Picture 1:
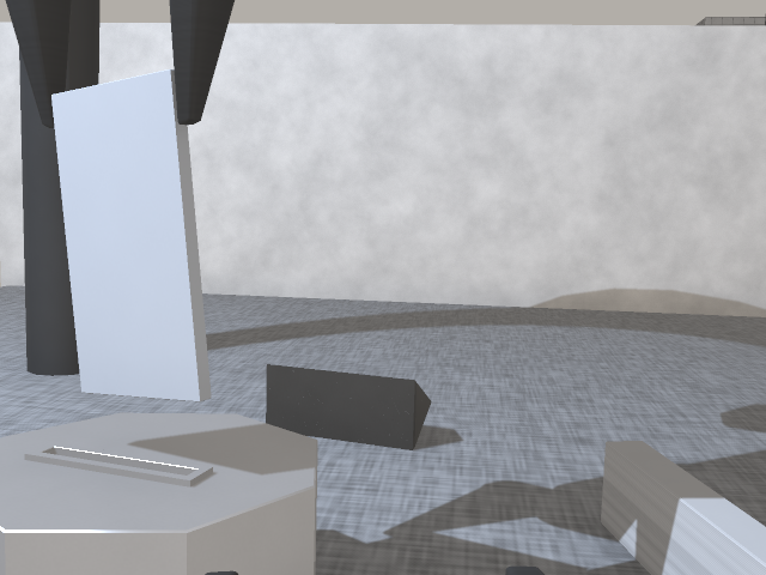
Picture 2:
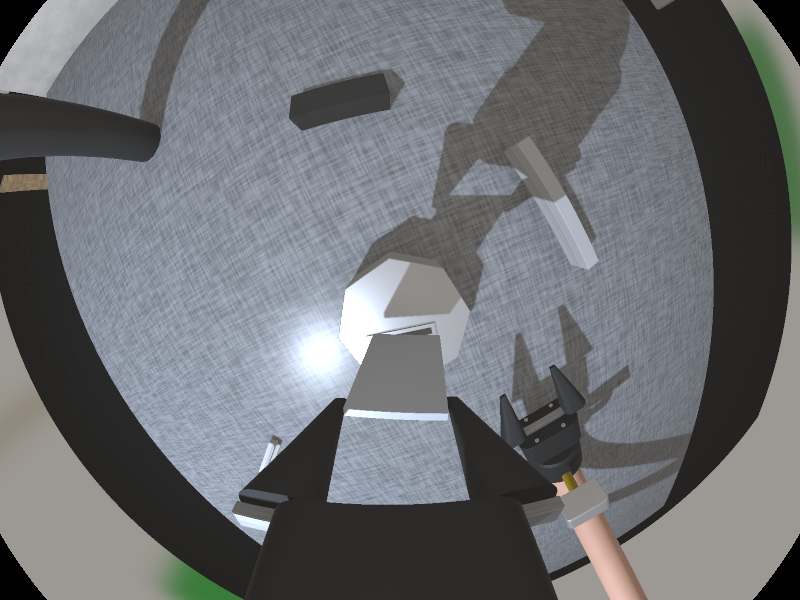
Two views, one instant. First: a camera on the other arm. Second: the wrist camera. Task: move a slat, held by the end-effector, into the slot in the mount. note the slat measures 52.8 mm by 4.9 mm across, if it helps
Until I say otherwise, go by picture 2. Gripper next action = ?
Swing the slat's back end 6° to the right, pivoting on its tip. Turn it 12° anticlockwise, as seen from its back end. Move the slat 4.2 mm to the left and 7.3 mm further from the camera. Then guide it straight in.

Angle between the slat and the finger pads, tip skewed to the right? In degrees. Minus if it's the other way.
6
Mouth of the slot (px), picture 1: (117, 460)
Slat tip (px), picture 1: (143, 395)
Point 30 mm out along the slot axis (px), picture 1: (116, 366)
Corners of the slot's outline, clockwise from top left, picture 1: (40, 451), (54, 446), (197, 468), (186, 475)
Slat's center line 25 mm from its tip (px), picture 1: (136, 317)
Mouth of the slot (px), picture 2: (401, 336)
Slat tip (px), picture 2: (406, 337)
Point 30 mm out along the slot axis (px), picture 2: (402, 351)
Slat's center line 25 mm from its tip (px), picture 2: (404, 351)
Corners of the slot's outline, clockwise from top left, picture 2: (370, 339), (431, 327), (432, 333), (372, 345)
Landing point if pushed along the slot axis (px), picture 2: (405, 328)
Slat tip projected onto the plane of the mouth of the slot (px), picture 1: (144, 455)

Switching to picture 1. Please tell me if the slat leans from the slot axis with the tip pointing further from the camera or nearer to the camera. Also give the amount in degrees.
3° nearer
